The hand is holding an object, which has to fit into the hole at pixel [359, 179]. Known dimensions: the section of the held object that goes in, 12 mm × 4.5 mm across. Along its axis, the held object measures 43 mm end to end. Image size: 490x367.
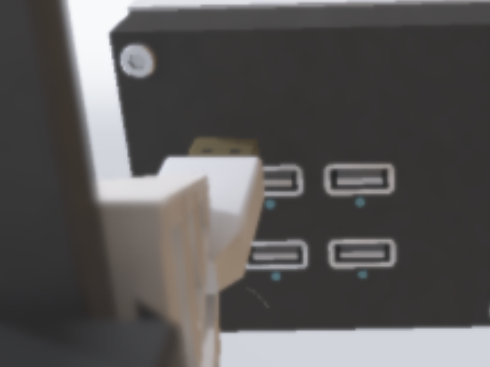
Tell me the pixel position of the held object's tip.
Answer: (227, 148)

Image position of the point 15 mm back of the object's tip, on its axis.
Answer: (213, 185)

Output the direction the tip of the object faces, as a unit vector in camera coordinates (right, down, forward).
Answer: [0.01, -0.44, 0.90]

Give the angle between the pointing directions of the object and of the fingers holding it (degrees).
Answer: 2°

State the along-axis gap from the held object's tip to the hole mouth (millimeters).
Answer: 8.2 mm

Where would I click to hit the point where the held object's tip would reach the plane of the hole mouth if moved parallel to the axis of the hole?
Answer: (234, 131)

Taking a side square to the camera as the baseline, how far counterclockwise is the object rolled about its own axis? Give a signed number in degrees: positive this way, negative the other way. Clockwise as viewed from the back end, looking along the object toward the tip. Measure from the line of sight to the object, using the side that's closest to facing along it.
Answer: +23

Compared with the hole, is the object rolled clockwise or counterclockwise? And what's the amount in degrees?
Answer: clockwise, 1°

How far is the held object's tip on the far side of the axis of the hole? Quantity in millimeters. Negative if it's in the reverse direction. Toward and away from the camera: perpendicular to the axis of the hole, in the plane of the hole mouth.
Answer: -4.8

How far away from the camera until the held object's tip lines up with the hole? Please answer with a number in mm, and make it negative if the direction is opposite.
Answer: +4.8

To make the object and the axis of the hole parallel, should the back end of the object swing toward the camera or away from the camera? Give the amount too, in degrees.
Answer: toward, 2°
